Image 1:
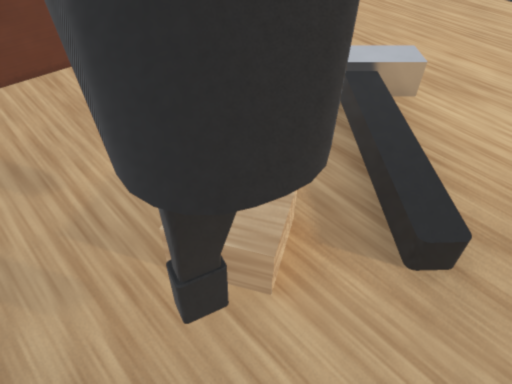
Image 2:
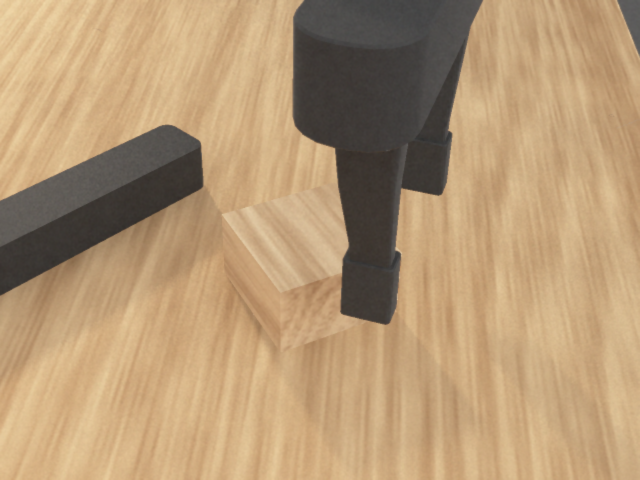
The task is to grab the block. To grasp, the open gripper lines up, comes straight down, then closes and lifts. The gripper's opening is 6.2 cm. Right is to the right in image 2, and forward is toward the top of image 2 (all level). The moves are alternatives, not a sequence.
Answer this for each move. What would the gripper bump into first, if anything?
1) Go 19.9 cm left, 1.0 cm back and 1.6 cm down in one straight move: The block
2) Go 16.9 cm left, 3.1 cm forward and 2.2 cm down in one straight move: The block
